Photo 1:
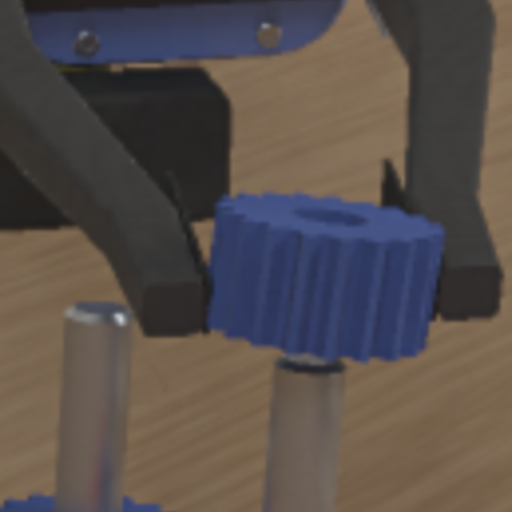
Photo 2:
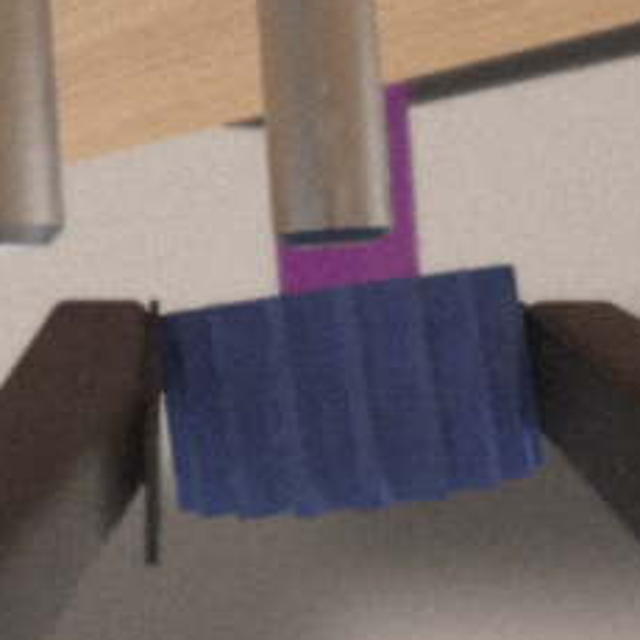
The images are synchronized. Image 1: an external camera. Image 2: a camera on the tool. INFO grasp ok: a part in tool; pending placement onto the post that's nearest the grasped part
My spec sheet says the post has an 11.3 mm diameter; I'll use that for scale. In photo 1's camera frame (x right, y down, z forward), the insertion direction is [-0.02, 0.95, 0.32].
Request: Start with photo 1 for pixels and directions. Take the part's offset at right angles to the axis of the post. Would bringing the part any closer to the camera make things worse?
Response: Yes
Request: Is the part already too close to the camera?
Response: Yes
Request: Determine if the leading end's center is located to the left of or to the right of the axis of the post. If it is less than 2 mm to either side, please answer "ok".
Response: ok
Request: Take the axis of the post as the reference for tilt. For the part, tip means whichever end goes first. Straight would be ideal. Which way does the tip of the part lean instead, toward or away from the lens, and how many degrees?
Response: Toward the lens, 2°
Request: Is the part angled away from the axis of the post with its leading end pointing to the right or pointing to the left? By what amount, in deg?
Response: Left, 4 deg
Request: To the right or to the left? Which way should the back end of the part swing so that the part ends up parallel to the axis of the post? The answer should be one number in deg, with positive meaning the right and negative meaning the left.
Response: -4
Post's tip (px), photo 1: [311, 356]
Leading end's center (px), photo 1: [312, 333]
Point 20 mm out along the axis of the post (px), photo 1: [321, 230]
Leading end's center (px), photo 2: [328, 290]
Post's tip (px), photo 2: [332, 245]
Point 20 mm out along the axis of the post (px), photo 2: [347, 457]
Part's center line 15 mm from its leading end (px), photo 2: [351, 447]
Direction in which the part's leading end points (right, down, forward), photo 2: [-0.14, -0.99, 0.05]
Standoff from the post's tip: 4.3 mm
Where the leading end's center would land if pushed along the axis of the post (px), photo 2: [325, 246]
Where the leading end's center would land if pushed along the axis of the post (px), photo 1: [310, 359]
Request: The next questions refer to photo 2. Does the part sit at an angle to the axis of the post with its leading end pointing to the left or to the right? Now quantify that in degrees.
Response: Left, 4 deg
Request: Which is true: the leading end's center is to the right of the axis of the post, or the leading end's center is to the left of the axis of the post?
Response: Left
